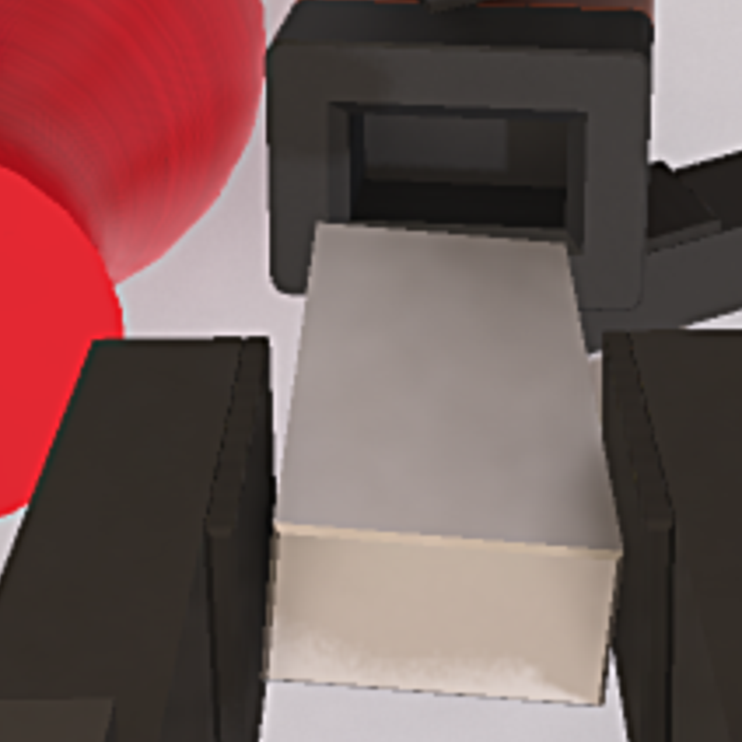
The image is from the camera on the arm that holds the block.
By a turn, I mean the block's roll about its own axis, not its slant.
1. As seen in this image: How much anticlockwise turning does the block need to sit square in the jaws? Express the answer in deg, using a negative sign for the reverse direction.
6

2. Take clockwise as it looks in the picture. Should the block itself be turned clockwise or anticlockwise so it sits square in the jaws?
Anticlockwise

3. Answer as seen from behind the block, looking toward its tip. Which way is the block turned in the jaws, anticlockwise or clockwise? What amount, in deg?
Clockwise, 6°

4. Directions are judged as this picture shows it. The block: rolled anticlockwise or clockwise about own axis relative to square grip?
Clockwise
